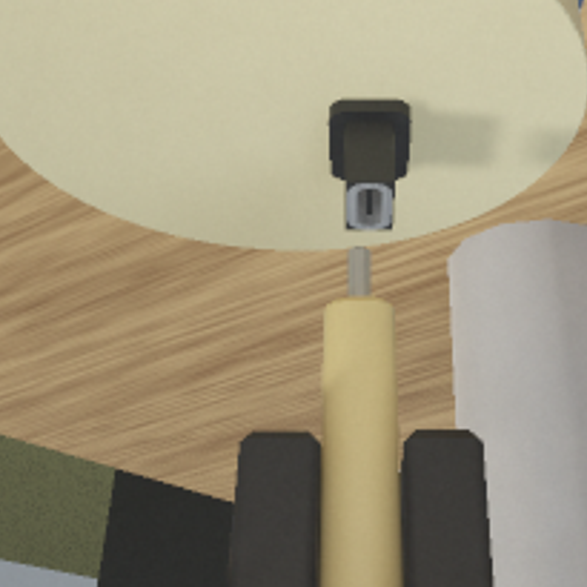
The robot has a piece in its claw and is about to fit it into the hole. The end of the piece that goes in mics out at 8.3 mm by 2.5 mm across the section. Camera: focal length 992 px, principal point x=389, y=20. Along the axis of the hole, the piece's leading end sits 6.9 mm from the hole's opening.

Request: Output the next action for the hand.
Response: Move the piece 1.1 mm to the right. Then guide it straight in.
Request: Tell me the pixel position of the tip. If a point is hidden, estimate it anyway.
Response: x=359, y=262
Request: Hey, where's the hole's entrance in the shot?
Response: x=369, y=207
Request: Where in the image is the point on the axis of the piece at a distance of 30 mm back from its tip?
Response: x=361, y=567
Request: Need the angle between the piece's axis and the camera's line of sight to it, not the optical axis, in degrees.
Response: 64.2°
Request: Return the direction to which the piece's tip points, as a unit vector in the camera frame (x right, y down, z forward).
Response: [-0.03, -0.77, 0.64]
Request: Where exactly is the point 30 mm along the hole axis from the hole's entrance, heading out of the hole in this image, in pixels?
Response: x=368, y=486
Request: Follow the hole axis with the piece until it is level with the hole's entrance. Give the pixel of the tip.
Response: x=359, y=207
